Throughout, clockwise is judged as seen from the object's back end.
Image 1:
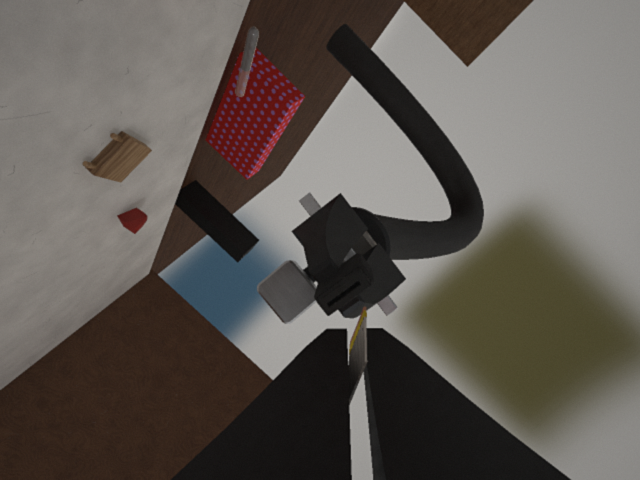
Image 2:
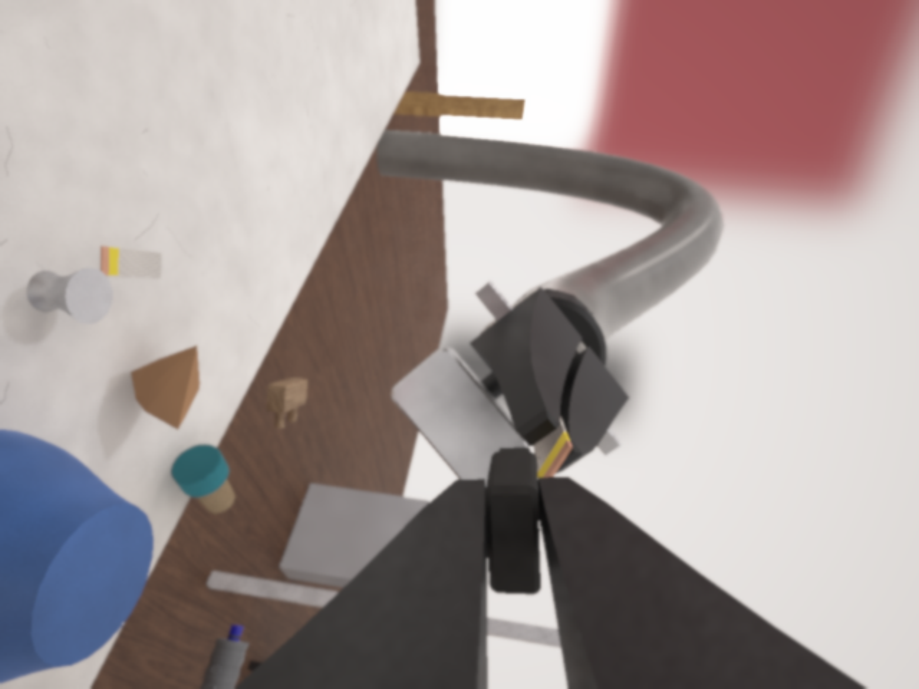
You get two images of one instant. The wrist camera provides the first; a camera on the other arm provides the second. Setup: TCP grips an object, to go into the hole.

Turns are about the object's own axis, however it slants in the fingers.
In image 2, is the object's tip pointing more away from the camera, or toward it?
Toward
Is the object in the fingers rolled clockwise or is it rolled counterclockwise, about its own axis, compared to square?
Clockwise
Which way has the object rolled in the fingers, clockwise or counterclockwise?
Clockwise
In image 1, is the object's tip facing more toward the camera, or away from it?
Away
